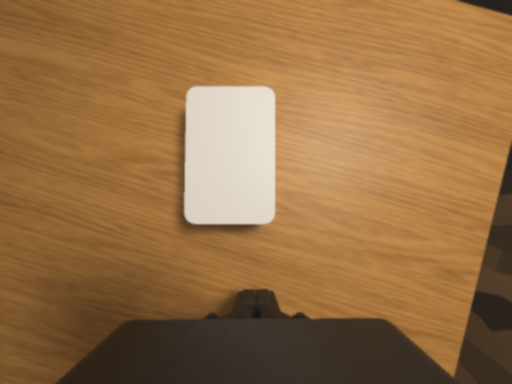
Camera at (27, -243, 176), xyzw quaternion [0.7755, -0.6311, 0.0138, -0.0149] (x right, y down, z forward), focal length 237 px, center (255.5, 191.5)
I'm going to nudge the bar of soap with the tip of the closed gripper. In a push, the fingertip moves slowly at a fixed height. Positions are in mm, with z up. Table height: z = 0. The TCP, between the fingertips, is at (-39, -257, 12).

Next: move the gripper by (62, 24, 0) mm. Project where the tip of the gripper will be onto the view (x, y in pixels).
(240, 204)

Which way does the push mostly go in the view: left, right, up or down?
up

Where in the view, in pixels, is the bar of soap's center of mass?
(232, 158)

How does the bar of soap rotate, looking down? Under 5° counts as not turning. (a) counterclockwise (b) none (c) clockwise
b
